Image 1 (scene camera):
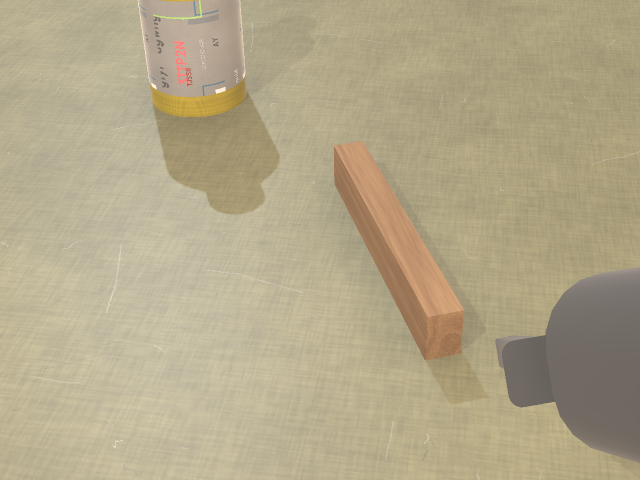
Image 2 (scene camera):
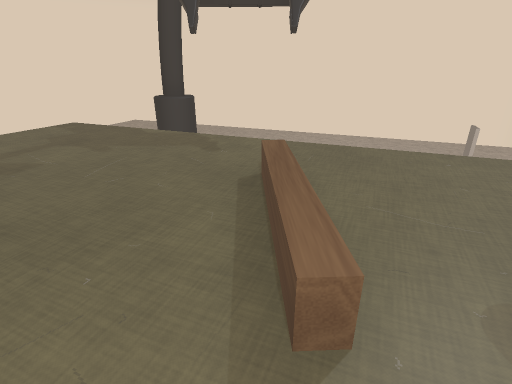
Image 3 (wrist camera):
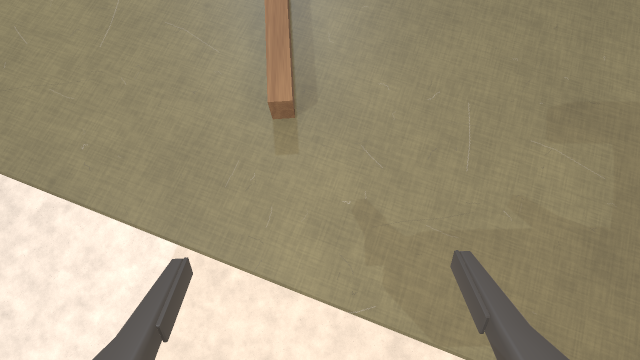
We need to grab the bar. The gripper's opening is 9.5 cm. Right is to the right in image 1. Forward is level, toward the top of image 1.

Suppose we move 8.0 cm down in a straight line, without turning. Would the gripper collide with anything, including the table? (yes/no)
no
